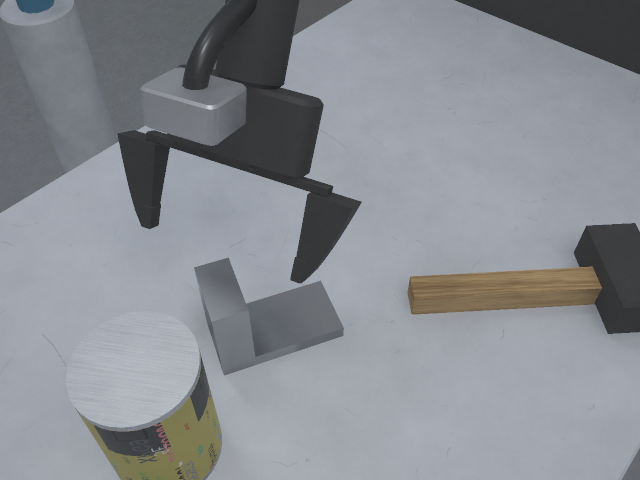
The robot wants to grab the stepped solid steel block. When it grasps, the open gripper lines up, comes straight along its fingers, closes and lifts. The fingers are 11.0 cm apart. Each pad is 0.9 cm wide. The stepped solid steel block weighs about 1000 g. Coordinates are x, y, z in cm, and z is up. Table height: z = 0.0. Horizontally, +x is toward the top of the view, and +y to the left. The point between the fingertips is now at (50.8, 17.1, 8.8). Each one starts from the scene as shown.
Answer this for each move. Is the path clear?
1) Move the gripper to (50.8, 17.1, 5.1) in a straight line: Yes.
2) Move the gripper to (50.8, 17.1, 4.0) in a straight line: Yes.
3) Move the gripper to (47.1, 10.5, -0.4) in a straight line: No.
